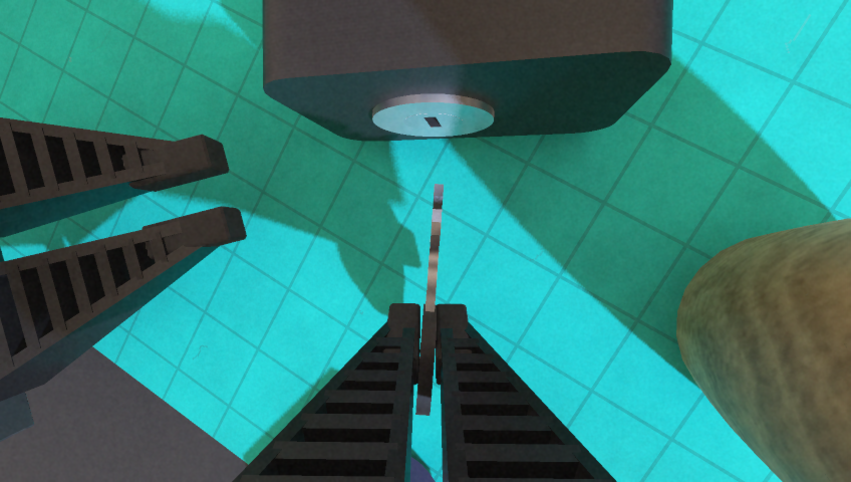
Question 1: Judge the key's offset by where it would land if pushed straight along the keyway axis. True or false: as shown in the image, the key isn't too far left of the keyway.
True
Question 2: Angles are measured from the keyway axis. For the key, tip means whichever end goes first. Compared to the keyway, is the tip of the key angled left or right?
Right.
